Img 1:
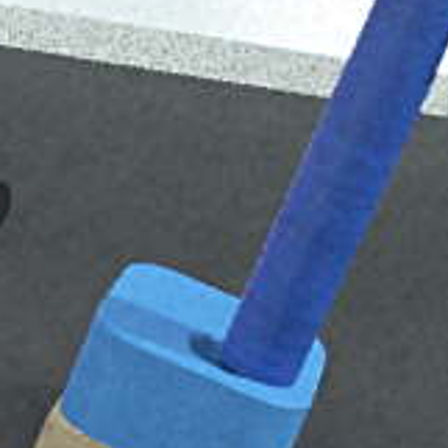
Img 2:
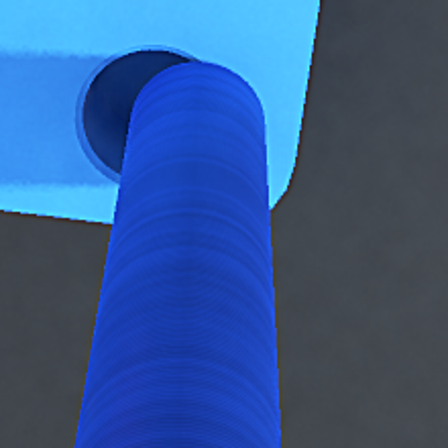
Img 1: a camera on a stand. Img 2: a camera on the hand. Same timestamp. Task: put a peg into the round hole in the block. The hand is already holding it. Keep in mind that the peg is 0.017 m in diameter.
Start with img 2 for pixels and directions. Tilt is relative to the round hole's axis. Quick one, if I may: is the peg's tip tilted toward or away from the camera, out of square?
Toward
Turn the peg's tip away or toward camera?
away
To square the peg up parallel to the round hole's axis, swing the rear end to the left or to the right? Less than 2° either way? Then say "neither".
neither
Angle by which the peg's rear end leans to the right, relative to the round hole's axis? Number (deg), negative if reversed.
0
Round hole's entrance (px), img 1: [230, 356]
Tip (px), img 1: [257, 365]
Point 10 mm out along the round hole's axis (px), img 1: [249, 314]
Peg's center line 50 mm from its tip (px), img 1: [354, 149]
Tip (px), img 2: [197, 125]
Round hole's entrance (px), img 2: [152, 119]
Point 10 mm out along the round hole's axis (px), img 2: [148, 148]
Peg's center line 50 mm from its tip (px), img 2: [185, 325]
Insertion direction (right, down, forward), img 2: [-0.02, -0.24, 0.97]
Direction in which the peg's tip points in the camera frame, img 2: [-0.02, -0.27, 0.96]
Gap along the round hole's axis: 0 mm
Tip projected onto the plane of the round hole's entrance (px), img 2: [197, 124]
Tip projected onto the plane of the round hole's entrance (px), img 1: [256, 367]
